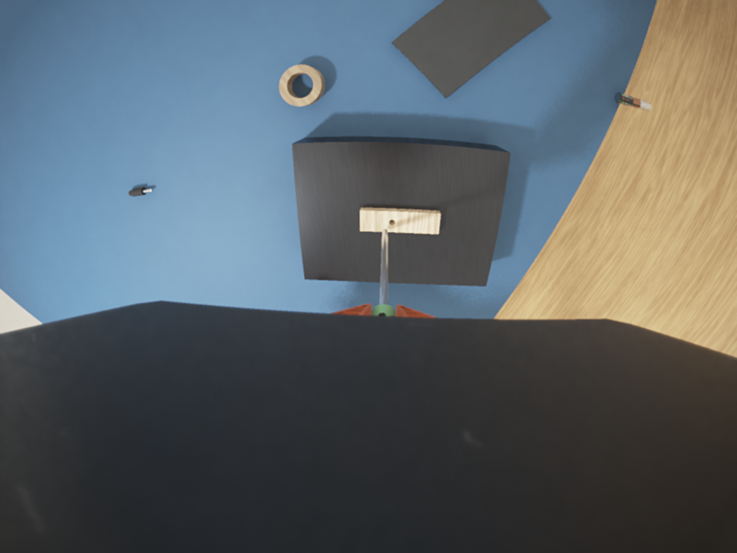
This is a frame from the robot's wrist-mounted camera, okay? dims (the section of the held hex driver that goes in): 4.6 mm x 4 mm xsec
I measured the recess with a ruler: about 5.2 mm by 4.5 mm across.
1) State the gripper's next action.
Swing the held hex driver's rear end 7 degrees to the near side, pivoting on its leading end. Shift the held hex driver 5.2 mm right and 5.6 mm to the near side. Then guide it straight in.
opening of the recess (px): (391,222)
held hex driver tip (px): (384,230)
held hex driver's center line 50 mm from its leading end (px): (384,270)
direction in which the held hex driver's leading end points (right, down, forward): [0.05, -0.63, 0.77]
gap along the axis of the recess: 3.9 mm
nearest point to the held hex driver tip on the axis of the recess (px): (391,224)
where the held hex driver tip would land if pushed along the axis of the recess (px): (385,228)
